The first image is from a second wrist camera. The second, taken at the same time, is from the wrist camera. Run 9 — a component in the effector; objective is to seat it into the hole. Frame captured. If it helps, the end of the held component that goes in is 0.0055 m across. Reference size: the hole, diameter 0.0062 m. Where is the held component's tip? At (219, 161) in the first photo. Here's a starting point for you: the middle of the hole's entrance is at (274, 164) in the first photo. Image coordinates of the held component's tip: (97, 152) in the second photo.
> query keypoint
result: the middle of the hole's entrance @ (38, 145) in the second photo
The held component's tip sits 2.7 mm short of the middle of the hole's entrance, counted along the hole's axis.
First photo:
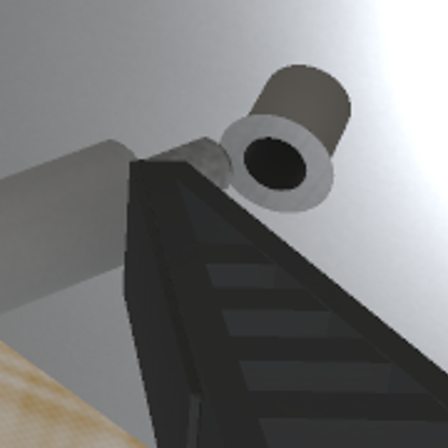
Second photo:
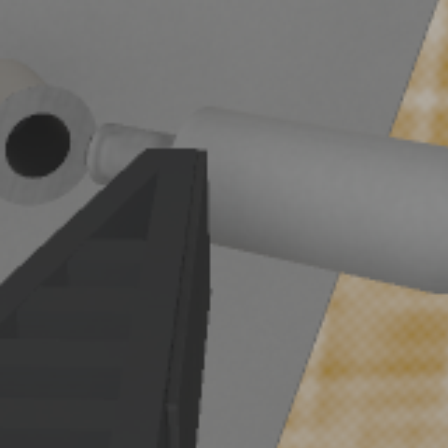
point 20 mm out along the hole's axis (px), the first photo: (211, 286)
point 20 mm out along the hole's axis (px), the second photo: (117, 232)
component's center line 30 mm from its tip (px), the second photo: (401, 211)
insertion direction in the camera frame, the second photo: [-0.41, -0.20, 0.89]
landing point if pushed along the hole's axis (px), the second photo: (87, 141)
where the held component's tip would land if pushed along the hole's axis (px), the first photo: (228, 146)

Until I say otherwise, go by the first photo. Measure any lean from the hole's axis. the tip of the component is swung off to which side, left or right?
right

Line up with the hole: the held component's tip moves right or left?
right

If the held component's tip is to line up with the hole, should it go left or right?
right

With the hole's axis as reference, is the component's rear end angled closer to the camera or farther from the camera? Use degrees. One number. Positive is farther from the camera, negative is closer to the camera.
13

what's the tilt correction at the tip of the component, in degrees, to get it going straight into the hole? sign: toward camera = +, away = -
-13°

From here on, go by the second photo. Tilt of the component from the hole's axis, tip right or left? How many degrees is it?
left, 34°

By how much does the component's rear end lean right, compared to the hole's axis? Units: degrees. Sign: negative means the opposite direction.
34

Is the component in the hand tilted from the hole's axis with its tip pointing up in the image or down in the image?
down
